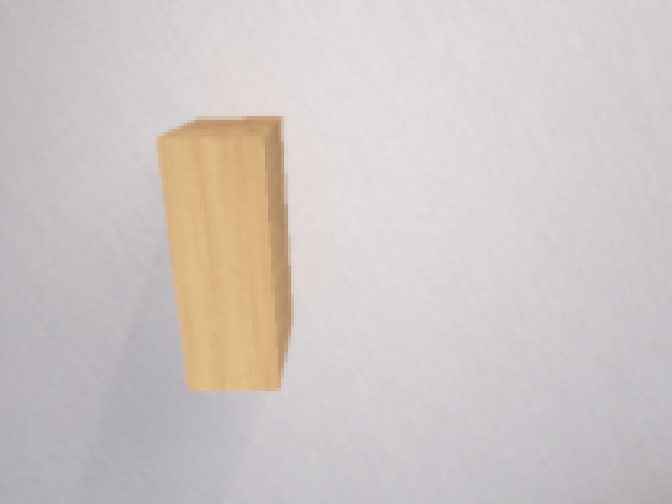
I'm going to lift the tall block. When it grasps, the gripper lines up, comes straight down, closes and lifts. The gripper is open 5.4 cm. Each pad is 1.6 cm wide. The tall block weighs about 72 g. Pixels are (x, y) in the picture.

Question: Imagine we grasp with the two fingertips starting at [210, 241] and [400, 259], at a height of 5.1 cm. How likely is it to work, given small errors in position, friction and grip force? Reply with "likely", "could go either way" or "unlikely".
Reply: unlikely
